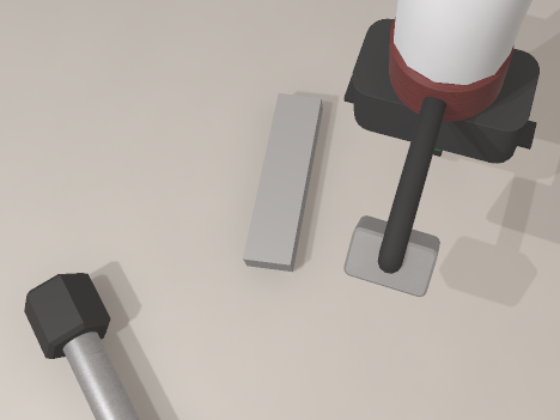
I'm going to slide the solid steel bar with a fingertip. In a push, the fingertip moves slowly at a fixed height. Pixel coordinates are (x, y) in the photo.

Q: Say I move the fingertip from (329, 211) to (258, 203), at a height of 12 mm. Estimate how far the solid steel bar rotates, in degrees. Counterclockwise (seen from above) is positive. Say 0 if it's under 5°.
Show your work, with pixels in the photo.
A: In the photo, it goes mostly left.
The center of mass is at (285, 179).
The push's line passes below the center of mass.
Pushing left, below the center of mass, turns it clockwise.
Answer: -33
